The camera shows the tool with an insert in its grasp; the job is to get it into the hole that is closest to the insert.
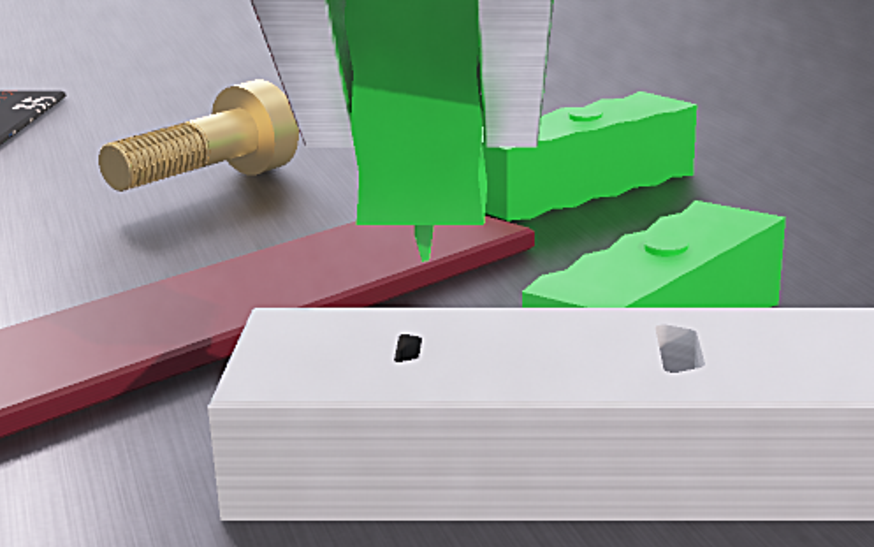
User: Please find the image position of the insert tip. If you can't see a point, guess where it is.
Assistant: (426, 257)

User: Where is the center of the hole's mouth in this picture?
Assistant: (408, 347)

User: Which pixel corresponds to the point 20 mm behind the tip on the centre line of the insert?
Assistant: (419, 54)

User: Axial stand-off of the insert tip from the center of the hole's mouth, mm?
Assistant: 9.8 mm

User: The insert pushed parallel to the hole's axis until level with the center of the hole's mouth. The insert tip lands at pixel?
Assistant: (429, 347)

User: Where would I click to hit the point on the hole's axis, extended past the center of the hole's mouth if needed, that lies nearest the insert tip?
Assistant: (404, 257)

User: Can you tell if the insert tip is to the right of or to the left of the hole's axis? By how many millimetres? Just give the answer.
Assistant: Right, 2.2 mm

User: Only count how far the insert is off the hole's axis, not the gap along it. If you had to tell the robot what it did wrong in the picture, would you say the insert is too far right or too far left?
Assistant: I'd say it's too far right.

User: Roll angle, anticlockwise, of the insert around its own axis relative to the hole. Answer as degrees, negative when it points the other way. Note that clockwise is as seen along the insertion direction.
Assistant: 0.0
